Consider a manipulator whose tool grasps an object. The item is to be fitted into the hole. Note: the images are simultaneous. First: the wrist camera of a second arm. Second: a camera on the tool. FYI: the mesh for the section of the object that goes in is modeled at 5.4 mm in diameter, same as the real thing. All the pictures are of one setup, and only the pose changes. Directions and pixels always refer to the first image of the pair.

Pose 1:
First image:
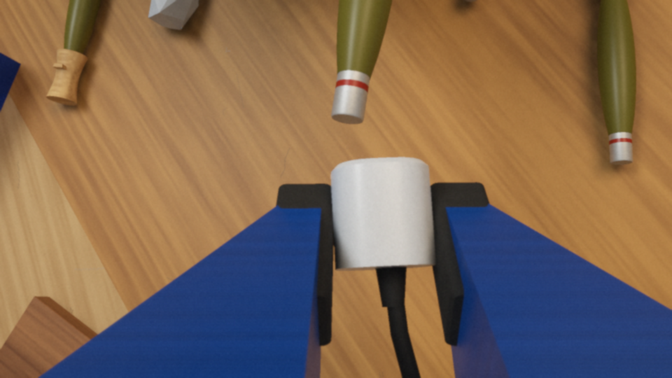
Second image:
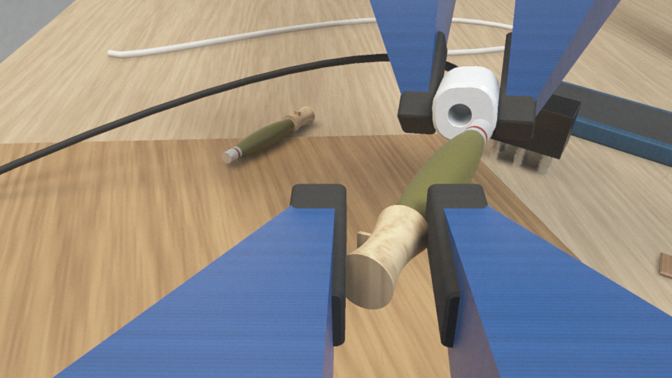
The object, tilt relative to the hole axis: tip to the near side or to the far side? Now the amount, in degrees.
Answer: near side, 1.5°
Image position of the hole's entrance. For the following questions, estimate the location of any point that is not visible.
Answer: (384, 167)
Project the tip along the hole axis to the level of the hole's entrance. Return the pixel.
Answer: (349, 169)

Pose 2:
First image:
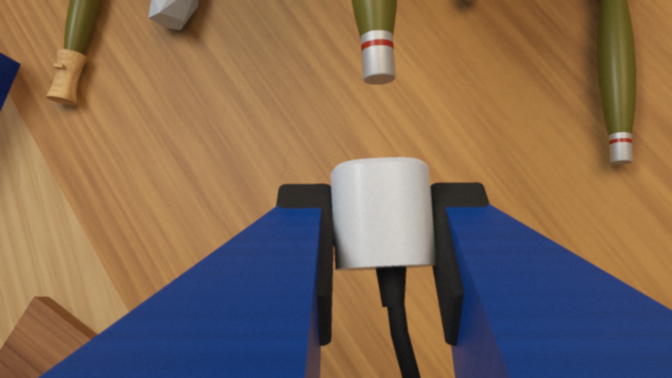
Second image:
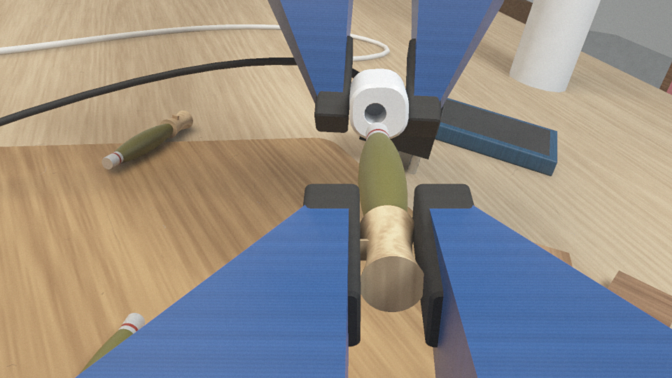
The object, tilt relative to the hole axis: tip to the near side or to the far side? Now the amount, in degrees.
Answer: 0.0°
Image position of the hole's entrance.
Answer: (384, 167)
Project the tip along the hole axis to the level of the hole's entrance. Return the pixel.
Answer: (384, 167)

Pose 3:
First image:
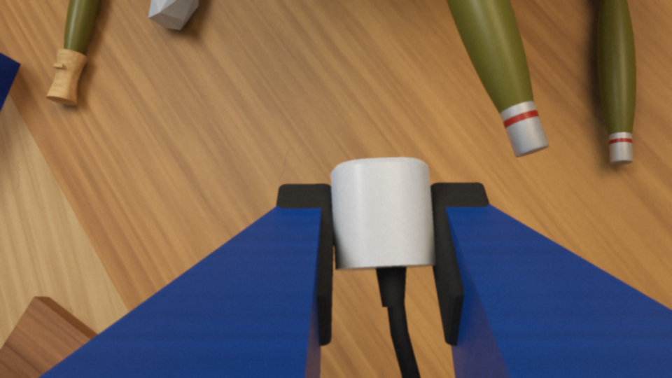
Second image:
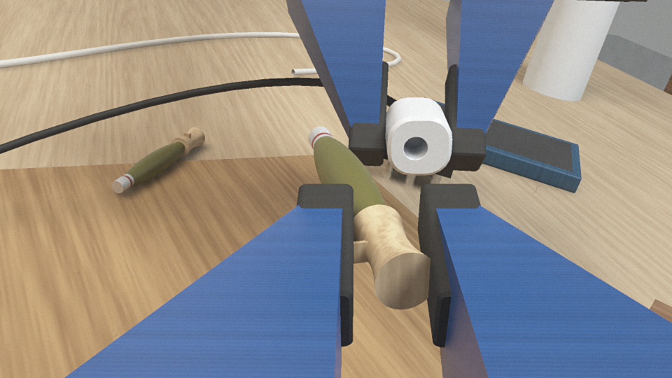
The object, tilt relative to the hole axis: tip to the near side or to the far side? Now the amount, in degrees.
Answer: far side, 3.9°
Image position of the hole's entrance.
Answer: (384, 167)
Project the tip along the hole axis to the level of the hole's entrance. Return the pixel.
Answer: (533, 156)

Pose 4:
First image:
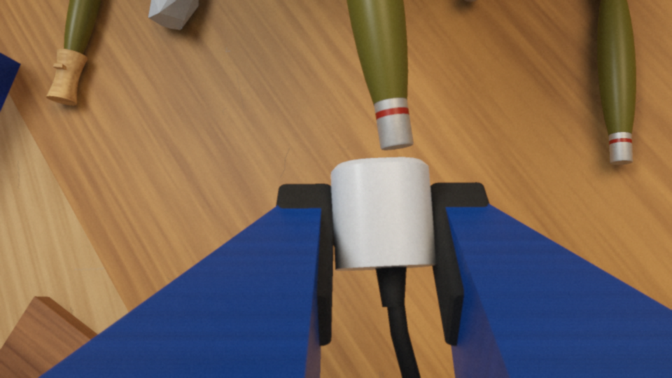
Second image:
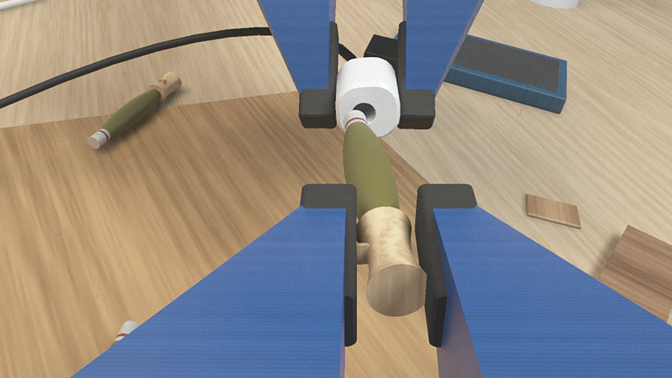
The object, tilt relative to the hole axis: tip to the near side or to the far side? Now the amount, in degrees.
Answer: far side, 5.1°
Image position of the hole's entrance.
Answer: (384, 167)
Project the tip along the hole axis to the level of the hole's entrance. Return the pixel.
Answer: (398, 166)

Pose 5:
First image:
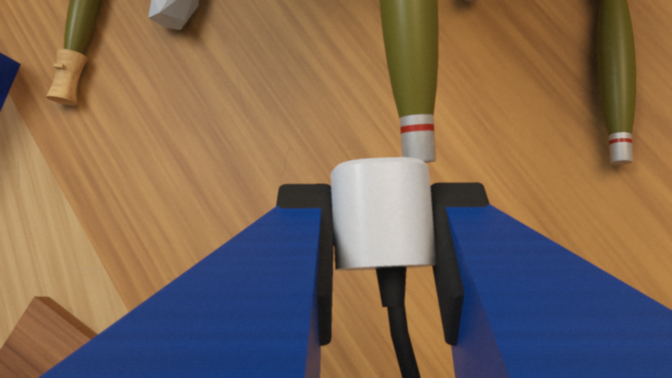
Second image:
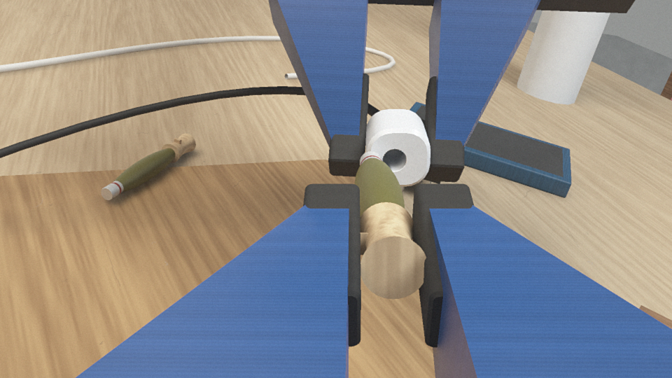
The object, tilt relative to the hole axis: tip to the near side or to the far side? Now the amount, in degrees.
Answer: far side, 9.0°
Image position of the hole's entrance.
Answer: (384, 167)
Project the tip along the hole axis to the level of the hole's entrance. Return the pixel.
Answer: (419, 165)

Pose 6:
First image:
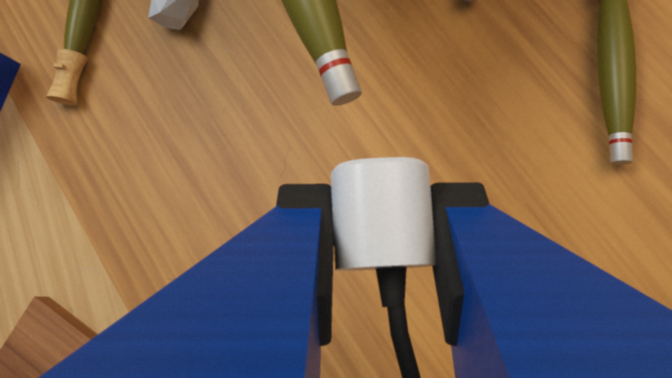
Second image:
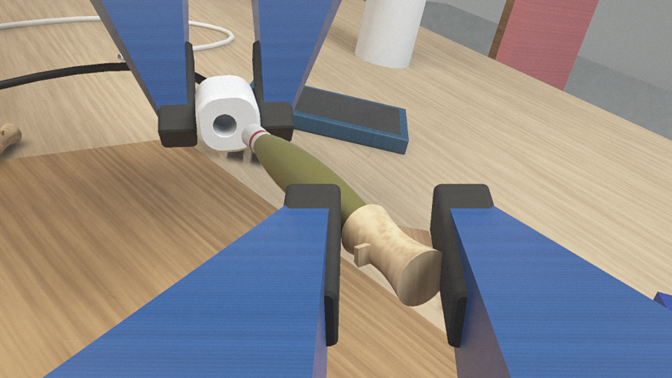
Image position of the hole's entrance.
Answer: (384, 167)
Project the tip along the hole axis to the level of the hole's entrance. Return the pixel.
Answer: (350, 166)
